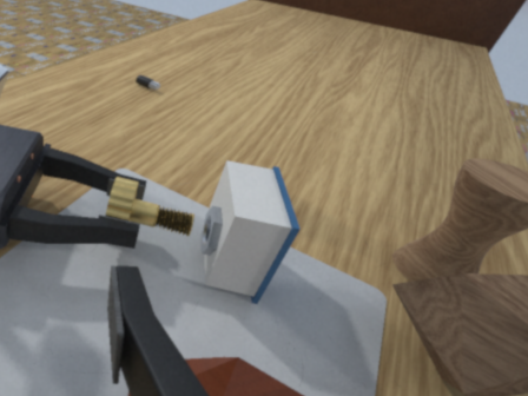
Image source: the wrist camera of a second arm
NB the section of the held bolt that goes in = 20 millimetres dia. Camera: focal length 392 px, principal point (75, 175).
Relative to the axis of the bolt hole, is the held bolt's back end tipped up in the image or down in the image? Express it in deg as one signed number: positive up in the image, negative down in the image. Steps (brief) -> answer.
Tip at (191, 225)
50 mm back along its center line: (131, 209)
If it were straight, that would be at (130, 211)
The difference has a component of 2.3 px up in the image
At about 1.2 px/mm, that's 2.3 / 1.2 = 1.9 mm
Its back end leans asin(1.9 / 50) = 2° that way, so its tip points down in the image
So: 2
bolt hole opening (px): (206, 229)
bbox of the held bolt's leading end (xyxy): [188, 214, 194, 235]
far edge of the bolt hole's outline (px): (204, 229)
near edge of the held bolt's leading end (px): (192, 225)
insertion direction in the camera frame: [0.97, 0.20, -0.14]
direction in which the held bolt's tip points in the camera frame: [0.95, 0.24, -0.19]

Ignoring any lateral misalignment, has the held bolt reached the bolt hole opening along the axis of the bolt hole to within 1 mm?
no
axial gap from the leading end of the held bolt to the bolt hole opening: 13.6 mm
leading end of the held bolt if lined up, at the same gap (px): (190, 226)
